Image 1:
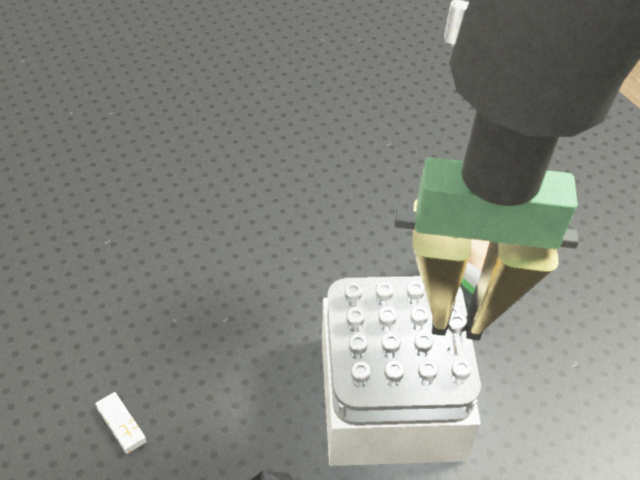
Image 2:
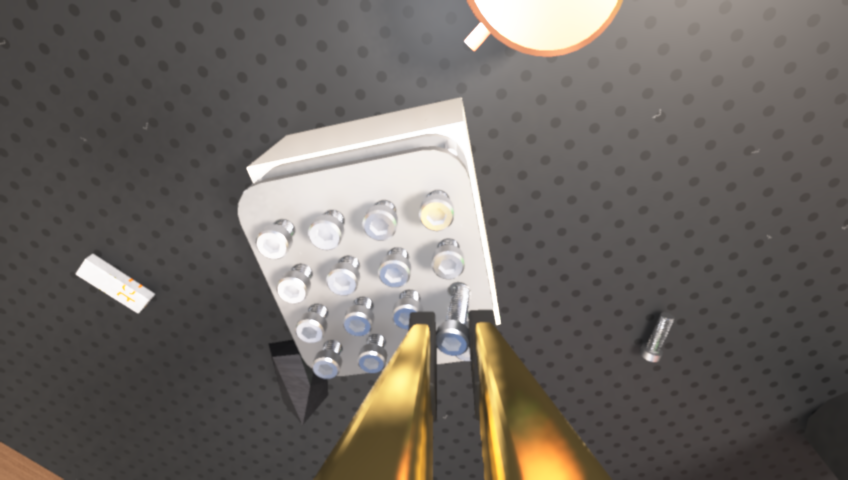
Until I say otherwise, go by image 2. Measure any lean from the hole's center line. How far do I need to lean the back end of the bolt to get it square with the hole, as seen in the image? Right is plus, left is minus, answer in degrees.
8°
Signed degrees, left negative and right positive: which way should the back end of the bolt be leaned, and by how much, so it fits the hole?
+8°
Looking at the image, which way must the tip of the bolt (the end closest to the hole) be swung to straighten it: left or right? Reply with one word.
left
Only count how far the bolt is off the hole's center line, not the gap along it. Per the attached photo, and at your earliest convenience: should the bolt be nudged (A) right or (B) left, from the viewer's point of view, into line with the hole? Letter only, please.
B
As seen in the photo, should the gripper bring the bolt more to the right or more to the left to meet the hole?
It should bring it more to the left.
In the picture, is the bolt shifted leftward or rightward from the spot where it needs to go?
It's shifted rightward.
